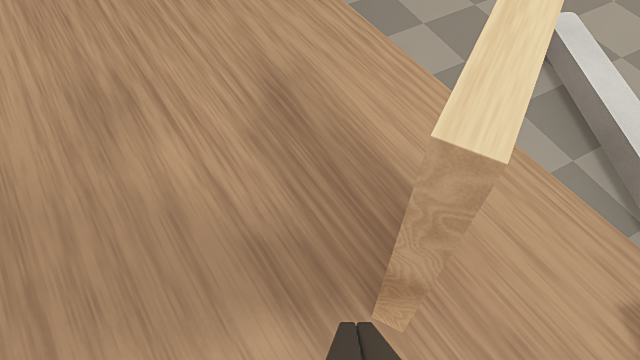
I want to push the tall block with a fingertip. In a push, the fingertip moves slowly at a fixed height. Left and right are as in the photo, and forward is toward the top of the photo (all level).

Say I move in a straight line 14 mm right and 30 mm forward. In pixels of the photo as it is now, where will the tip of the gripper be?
(389, 253)

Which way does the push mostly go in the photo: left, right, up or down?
up

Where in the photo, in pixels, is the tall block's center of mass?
(441, 201)

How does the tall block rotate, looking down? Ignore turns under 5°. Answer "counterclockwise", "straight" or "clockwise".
clockwise
